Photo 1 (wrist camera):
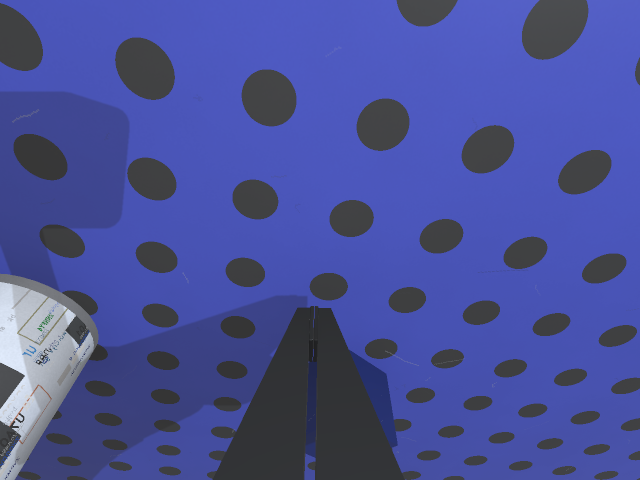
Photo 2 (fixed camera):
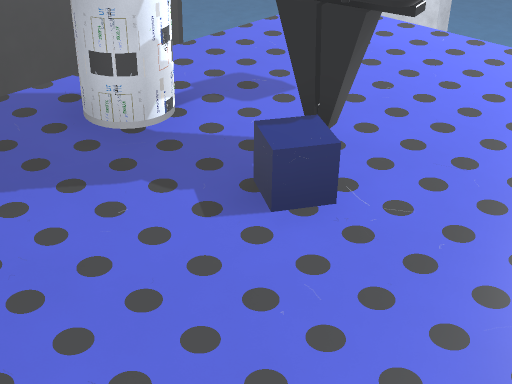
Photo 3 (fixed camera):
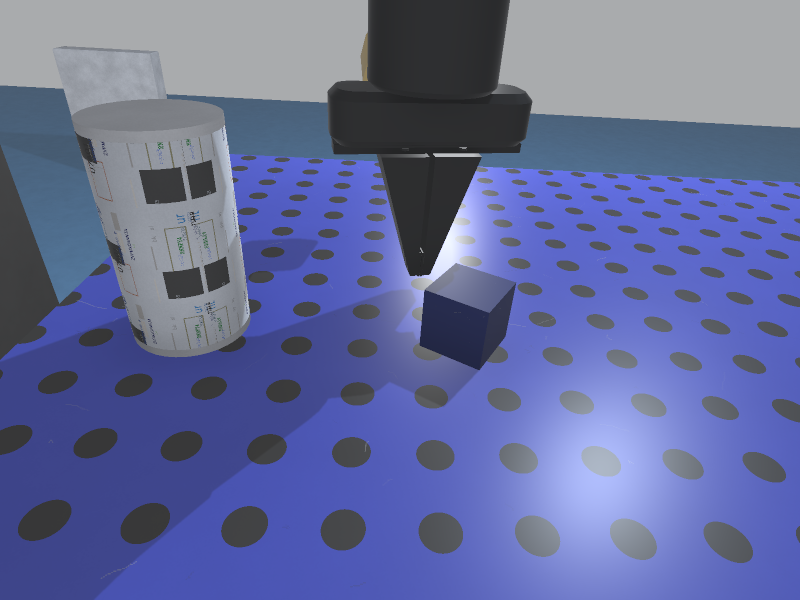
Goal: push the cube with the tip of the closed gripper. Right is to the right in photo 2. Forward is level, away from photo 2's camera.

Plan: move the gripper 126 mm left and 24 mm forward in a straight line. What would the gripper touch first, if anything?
The can
